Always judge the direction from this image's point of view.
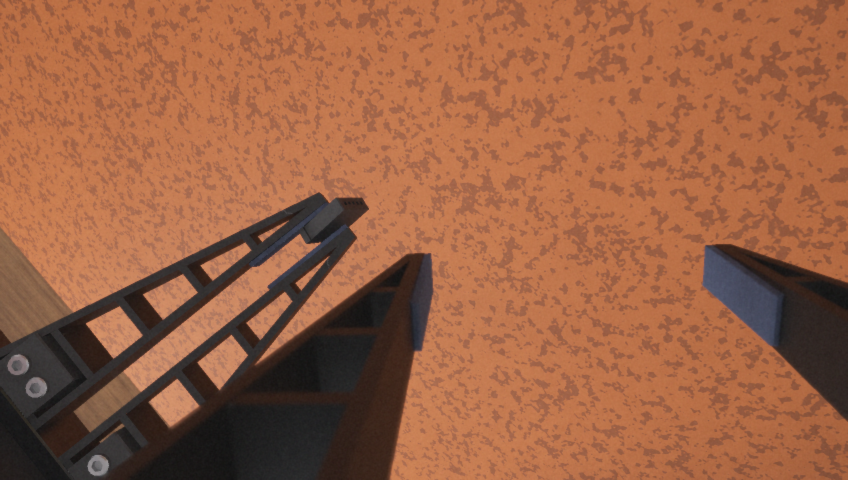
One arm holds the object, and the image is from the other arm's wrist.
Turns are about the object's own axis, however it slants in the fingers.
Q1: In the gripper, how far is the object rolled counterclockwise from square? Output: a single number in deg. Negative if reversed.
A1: -13.7
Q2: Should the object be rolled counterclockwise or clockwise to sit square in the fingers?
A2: Counterclockwise
